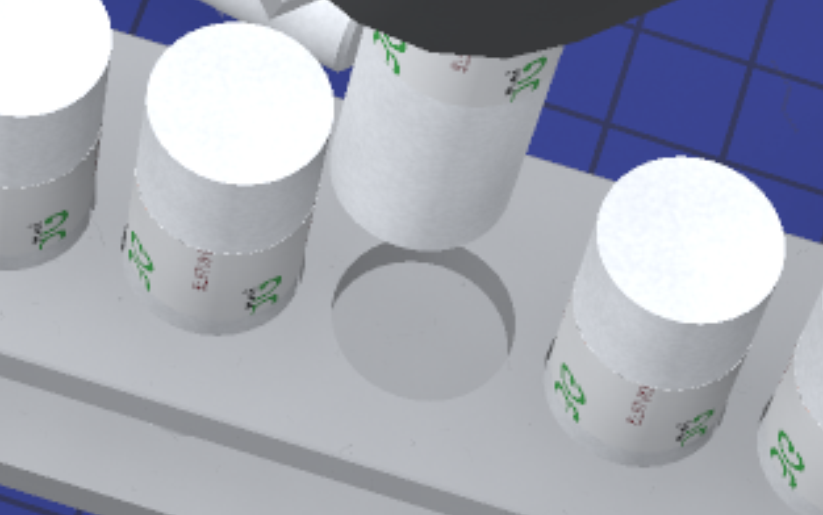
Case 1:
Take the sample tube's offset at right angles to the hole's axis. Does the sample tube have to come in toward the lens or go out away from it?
in

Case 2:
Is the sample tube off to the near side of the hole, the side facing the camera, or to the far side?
far

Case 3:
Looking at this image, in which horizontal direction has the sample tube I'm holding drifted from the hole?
To the left.

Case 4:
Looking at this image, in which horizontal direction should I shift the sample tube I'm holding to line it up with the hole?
To the right.
